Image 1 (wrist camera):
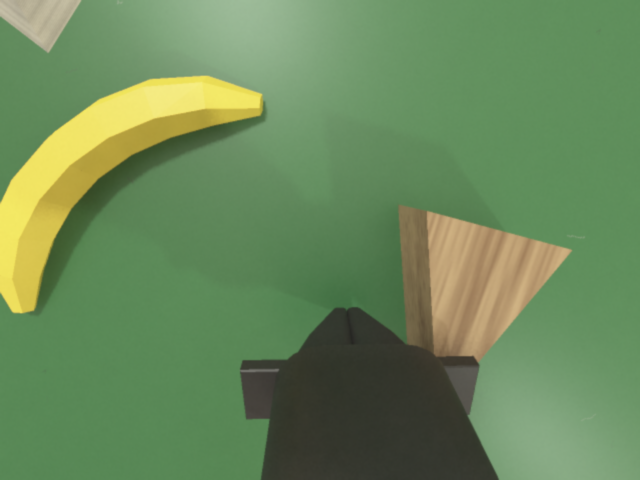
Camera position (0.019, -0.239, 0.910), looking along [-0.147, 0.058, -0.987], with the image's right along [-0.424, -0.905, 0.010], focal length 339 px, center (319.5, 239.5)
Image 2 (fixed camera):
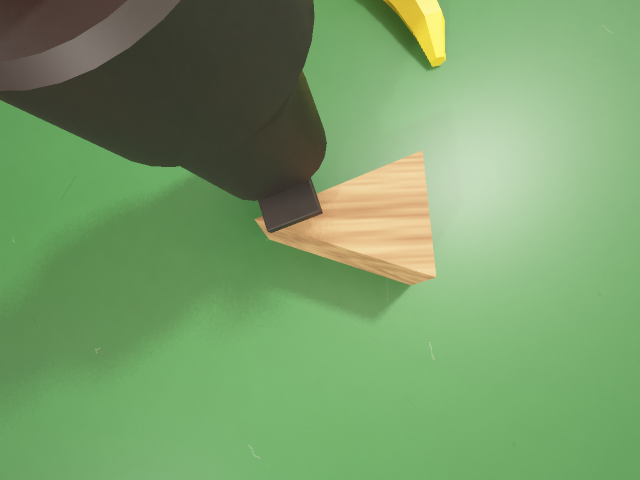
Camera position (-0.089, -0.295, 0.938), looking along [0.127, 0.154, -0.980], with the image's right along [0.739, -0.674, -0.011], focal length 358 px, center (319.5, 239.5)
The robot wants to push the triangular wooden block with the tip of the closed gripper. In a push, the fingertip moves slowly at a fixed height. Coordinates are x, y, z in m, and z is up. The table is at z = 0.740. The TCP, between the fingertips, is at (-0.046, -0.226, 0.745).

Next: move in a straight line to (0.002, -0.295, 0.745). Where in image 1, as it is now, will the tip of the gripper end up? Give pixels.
(437, 169)

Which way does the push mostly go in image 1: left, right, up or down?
up

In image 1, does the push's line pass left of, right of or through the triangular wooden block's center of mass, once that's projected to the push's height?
Left of it

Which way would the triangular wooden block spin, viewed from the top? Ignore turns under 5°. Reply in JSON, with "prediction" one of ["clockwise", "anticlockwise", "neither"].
{"prediction": "clockwise"}
